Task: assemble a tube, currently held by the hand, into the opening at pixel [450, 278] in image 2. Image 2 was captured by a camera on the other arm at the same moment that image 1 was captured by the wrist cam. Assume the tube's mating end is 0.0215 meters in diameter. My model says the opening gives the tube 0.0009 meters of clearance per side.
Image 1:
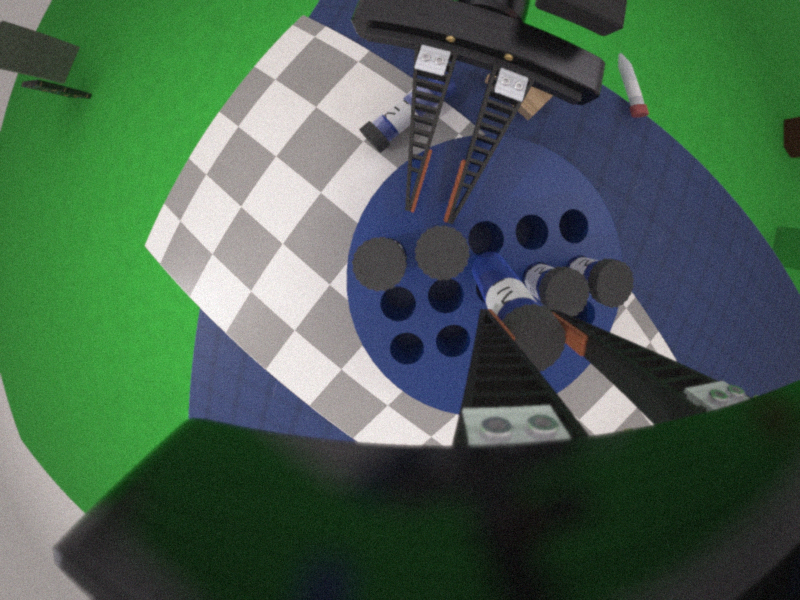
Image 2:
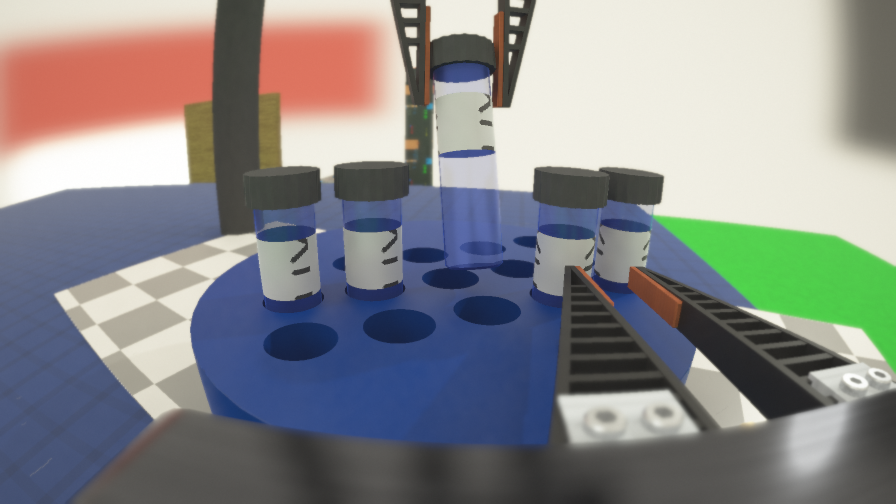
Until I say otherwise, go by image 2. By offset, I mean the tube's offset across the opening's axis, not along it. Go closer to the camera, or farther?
Farther.
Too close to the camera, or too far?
Too close.
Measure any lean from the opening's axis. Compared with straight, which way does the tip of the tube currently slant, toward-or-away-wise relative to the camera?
Toward the camera
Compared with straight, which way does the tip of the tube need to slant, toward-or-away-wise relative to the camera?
Away from the camera
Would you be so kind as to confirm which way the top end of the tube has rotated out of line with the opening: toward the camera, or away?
Away
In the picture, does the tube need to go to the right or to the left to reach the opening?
It needs to go to the left.
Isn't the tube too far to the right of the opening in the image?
Yes
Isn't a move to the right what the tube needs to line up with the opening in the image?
No
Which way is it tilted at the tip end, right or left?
right
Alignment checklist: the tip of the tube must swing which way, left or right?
left
